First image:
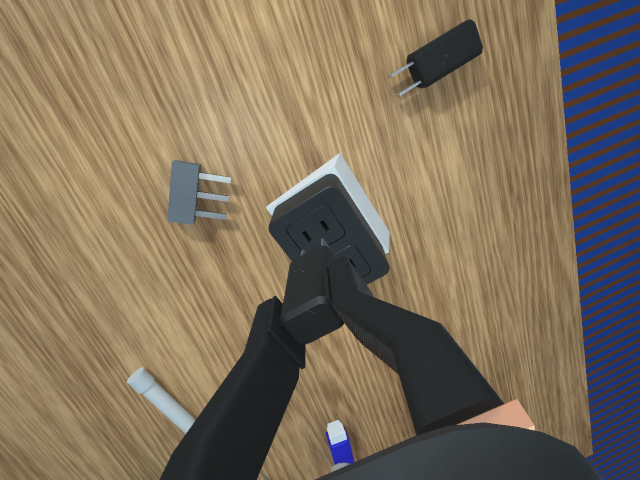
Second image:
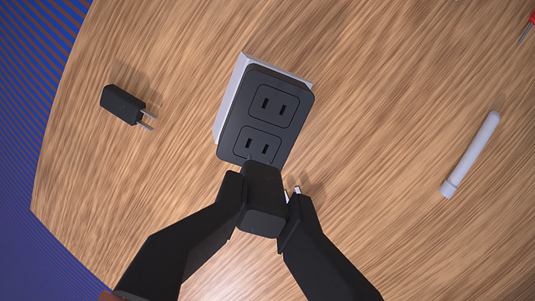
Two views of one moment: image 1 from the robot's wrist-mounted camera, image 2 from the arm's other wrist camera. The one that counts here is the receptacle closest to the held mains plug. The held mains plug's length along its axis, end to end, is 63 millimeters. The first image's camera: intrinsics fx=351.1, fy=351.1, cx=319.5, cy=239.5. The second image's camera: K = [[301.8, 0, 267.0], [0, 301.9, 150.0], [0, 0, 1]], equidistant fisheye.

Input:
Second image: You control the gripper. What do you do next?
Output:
It's lined up and straight, so guide it straight in.
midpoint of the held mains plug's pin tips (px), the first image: (315, 248)
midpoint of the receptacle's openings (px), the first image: (315, 231)
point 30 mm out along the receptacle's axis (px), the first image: (315, 255)
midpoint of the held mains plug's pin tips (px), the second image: (258, 160)
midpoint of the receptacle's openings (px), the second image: (257, 146)
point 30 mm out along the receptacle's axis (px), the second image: (258, 166)
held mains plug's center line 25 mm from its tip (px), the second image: (259, 181)
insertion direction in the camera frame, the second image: [-0.06, -0.43, 0.90]
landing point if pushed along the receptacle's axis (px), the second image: (257, 146)
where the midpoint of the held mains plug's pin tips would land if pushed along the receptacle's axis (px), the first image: (315, 231)
